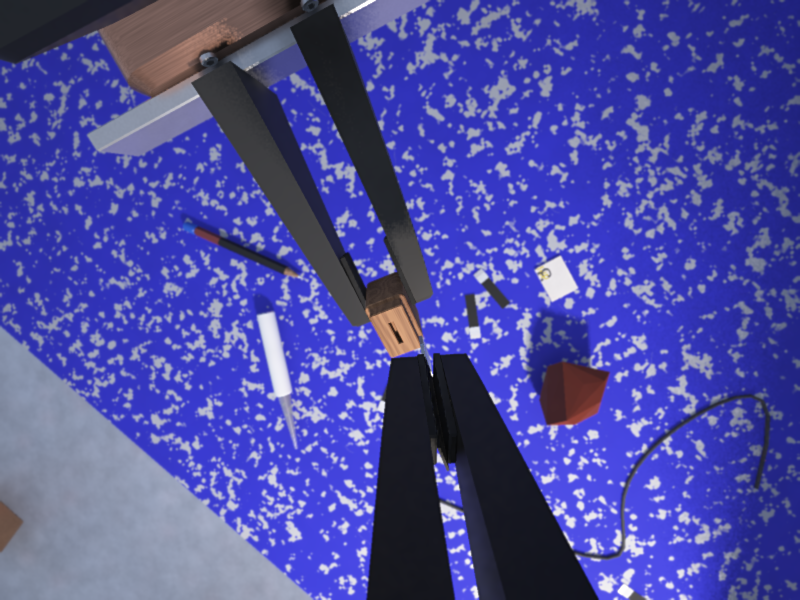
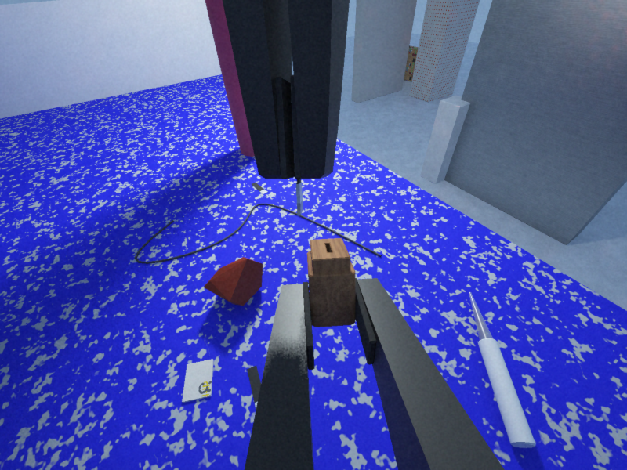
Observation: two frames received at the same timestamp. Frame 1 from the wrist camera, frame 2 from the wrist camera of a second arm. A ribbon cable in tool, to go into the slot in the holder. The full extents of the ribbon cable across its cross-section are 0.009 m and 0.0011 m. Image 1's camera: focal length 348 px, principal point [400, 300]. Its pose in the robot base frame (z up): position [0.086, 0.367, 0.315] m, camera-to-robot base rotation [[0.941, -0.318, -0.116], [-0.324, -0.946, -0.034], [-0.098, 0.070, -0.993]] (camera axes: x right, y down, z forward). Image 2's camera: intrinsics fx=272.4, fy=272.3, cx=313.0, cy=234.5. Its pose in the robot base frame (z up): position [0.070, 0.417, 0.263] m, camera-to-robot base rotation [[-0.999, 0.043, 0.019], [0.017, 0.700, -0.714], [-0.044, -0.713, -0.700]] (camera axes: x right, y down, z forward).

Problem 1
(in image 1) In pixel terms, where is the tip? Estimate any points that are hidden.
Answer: [424, 346]
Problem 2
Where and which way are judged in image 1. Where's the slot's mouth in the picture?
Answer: [395, 332]
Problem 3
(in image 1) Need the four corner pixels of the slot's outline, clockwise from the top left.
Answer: [388, 323], [392, 322], [402, 342], [398, 343]
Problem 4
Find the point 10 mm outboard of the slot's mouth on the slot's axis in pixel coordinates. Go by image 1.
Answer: [397, 350]
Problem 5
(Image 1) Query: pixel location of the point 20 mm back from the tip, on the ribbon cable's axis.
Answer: [432, 393]
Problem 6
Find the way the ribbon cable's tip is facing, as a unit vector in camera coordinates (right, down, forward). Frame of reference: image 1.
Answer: [-0.05, -0.52, 0.85]
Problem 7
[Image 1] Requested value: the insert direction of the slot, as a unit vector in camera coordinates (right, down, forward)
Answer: [-0.06, -0.49, 0.87]
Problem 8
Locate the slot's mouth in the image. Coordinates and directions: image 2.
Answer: [328, 247]
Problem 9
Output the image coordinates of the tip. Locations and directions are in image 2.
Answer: [300, 213]
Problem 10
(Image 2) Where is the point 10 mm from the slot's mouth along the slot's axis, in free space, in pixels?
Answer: [327, 219]
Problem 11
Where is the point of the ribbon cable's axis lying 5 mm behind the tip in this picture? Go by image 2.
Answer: [299, 198]
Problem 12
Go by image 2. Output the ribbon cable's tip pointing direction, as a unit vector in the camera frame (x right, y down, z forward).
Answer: [0.03, 0.96, 0.28]
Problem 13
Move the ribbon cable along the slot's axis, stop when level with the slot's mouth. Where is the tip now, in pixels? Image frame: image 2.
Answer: [302, 248]
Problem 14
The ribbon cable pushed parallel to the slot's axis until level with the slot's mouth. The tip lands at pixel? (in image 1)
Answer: [419, 324]
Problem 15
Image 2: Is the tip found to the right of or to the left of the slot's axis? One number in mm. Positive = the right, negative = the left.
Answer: -9.0
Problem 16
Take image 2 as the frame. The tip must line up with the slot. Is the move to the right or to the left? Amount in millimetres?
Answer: 9.0 mm right
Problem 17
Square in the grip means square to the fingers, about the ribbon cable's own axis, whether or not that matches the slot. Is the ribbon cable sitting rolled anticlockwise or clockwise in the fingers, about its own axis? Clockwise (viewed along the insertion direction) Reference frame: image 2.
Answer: anticlockwise
